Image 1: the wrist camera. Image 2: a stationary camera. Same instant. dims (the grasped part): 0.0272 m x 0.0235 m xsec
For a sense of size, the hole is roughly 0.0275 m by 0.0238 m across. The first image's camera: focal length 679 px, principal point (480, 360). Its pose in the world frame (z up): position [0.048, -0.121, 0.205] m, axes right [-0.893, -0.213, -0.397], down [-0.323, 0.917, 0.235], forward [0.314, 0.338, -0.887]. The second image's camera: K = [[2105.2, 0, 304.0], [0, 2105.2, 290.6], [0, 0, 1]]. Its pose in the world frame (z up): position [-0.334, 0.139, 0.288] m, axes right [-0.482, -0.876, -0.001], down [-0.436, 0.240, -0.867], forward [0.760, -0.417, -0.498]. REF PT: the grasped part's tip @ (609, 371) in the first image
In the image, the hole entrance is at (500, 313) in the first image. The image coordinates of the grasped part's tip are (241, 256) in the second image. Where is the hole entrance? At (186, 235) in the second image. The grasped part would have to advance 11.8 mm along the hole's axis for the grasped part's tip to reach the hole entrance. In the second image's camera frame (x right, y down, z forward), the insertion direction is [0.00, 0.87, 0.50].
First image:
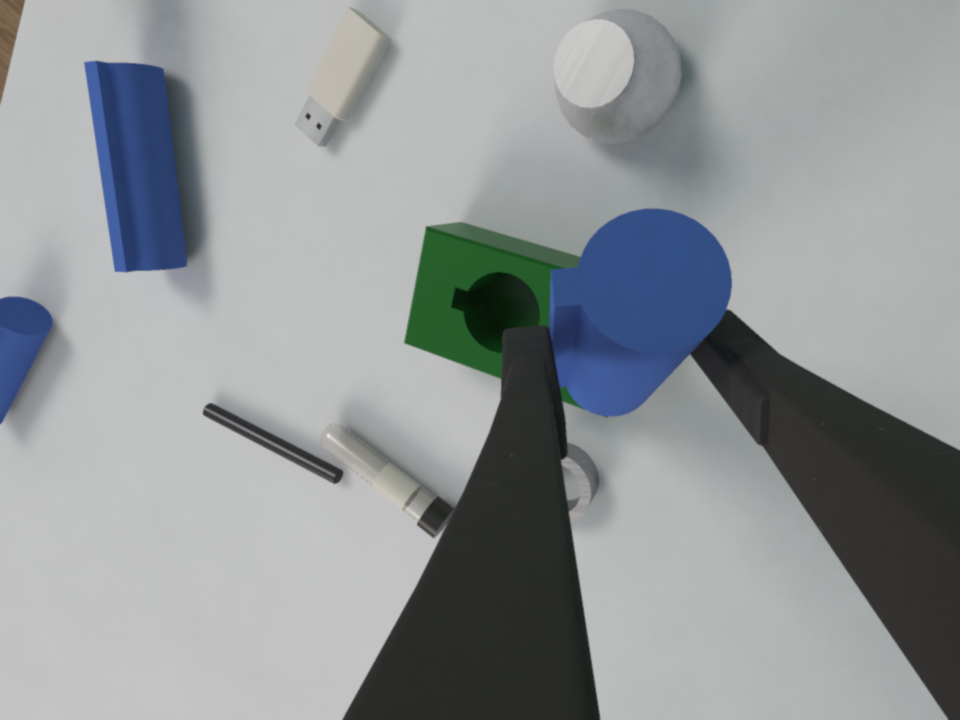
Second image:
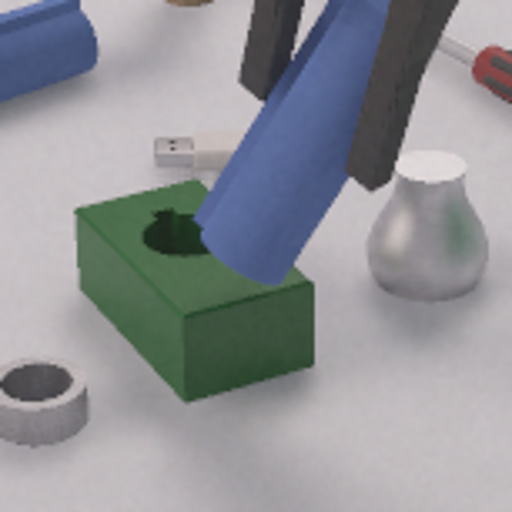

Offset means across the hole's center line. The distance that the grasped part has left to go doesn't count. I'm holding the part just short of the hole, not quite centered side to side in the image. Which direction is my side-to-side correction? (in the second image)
Leftward.
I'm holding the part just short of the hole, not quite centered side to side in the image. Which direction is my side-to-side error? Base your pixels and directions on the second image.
Rightward.
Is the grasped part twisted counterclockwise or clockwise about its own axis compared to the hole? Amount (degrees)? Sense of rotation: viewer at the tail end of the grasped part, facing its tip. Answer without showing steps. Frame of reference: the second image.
24 deg counterclockwise
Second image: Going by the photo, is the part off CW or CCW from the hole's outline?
It's off 24° CCW.
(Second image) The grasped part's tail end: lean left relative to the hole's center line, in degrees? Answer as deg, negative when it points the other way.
-31
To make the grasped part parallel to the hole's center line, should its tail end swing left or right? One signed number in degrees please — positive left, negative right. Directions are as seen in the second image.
31
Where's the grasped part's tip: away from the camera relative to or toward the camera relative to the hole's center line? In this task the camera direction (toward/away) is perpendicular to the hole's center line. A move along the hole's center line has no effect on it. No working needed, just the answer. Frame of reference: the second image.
toward
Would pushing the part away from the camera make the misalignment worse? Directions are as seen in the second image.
No
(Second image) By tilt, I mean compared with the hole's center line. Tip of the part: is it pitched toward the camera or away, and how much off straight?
Toward, 5°
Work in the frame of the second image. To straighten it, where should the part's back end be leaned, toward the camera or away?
It should be leaned toward the camera.
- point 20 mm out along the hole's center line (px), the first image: (472, 326)
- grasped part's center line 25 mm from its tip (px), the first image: (619, 349)
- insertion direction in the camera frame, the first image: [0.40, -0.23, 0.89]
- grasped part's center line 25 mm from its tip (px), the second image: (294, 174)
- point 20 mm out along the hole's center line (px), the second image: (184, 166)
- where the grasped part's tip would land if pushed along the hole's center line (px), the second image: (242, 297)
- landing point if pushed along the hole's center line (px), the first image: (619, 360)
